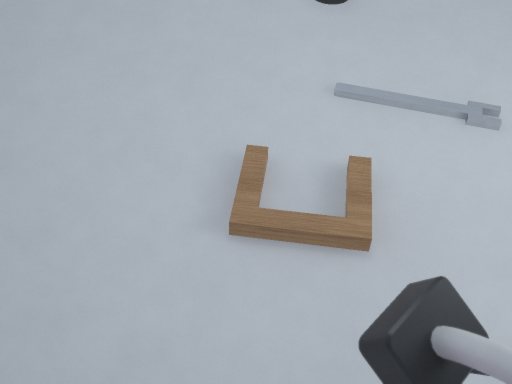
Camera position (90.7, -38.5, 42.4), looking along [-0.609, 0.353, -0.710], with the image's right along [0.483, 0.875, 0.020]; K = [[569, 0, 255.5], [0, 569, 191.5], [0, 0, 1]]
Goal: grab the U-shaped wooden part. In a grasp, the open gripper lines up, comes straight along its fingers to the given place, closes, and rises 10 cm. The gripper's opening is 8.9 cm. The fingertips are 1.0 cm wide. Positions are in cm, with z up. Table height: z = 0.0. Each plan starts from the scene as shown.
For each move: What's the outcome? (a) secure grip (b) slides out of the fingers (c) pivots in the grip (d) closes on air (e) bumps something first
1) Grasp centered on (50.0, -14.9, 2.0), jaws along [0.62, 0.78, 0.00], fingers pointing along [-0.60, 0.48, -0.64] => a
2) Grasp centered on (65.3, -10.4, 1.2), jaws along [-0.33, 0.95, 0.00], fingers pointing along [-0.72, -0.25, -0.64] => b
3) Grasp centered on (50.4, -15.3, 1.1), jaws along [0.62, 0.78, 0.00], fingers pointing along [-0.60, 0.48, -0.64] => a
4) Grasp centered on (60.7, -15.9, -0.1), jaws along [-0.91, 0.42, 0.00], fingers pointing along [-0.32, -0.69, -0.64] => e
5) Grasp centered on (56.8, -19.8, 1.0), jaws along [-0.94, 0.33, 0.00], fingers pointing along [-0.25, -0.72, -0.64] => e
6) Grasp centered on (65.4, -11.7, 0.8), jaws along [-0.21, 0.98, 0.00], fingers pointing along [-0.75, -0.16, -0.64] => b
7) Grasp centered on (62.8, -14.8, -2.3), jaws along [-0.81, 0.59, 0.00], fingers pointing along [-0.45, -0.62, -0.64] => e
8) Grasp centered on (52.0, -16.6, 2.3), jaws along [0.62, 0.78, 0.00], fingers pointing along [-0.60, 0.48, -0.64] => d
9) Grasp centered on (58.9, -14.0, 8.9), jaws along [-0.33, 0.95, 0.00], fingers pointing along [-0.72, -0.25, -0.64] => d
